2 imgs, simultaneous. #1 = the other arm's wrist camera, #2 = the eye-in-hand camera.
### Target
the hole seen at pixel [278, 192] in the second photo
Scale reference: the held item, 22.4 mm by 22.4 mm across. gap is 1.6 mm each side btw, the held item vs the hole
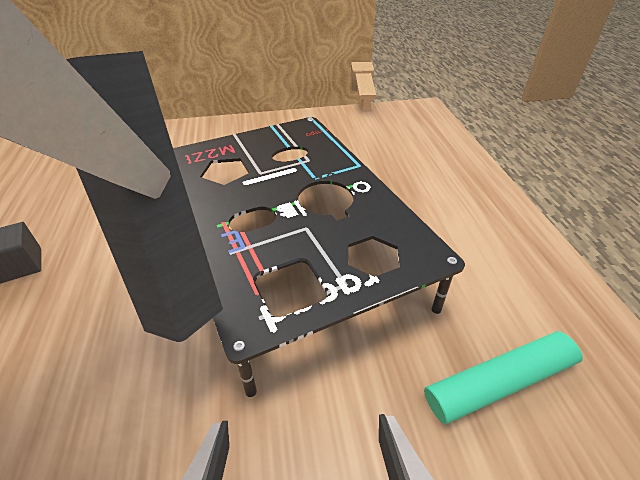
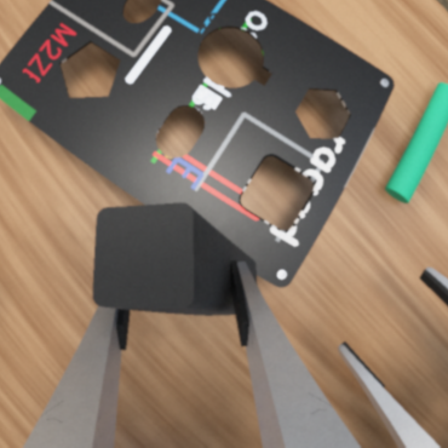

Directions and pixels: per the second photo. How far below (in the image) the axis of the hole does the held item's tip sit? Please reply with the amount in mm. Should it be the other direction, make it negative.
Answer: 38.6
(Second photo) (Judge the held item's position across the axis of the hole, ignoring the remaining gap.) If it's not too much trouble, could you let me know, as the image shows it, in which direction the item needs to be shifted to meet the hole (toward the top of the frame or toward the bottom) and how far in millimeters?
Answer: Toward the top of the frame, 38.6 mm
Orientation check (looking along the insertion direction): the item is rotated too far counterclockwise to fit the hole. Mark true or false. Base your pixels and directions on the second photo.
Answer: True
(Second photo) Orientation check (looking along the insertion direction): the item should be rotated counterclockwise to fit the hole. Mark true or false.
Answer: False
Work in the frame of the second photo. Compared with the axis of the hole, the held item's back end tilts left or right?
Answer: left
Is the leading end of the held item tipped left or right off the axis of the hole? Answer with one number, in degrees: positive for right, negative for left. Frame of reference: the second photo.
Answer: 18
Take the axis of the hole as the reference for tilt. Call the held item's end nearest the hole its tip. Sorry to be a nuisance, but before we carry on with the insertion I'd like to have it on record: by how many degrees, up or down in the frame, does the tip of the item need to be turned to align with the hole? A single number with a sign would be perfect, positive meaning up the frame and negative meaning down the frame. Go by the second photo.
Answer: +11°
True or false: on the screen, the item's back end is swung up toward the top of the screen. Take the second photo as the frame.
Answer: True
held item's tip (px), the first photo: (184, 318)
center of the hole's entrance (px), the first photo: (290, 285)
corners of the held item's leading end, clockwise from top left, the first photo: (141, 330), (186, 298), (225, 307), (181, 343)
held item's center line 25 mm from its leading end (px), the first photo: (162, 260)
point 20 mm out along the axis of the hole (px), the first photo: (287, 252)
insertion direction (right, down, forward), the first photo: [0.01, 0.72, 0.69]
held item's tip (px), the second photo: (228, 287)
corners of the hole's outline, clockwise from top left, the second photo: (268, 152), (317, 182), (288, 234), (237, 202)
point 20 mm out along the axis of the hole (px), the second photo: (289, 188)
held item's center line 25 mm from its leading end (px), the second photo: (214, 282)
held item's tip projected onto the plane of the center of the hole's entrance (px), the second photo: (227, 285)
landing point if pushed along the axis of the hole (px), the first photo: (187, 328)
